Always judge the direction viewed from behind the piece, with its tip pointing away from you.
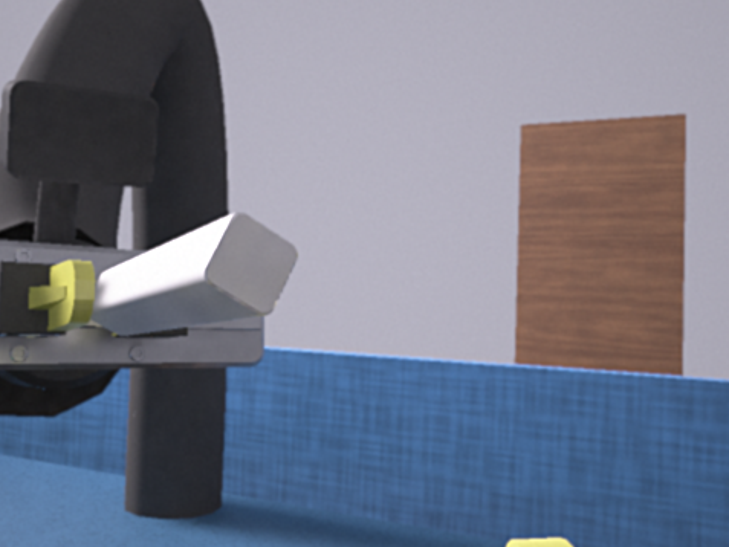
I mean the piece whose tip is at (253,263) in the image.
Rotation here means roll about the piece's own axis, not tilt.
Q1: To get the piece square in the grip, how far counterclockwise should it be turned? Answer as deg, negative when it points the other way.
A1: -27
